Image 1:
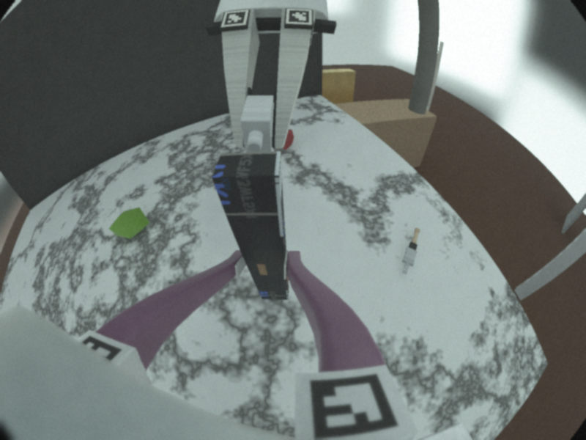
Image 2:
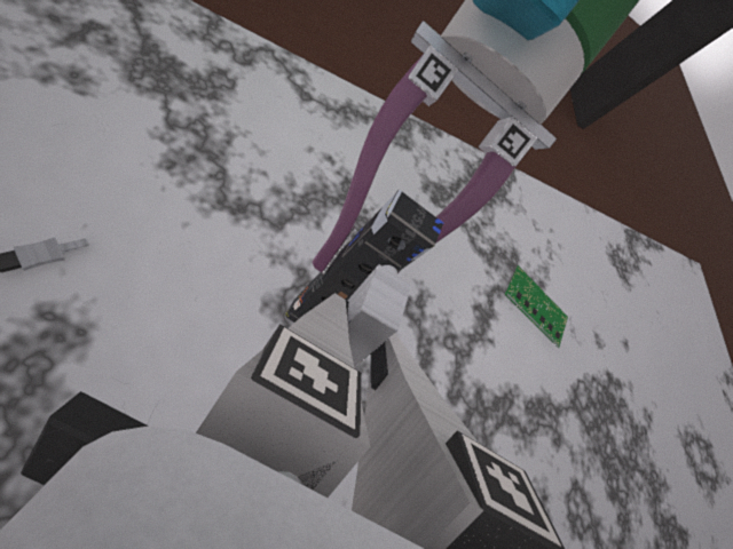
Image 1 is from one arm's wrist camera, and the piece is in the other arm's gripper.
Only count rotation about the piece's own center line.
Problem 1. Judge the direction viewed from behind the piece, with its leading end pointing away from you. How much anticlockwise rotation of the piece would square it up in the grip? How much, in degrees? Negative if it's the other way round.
-1
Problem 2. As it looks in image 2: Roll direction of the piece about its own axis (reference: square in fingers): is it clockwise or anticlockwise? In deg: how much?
Anticlockwise, 1°
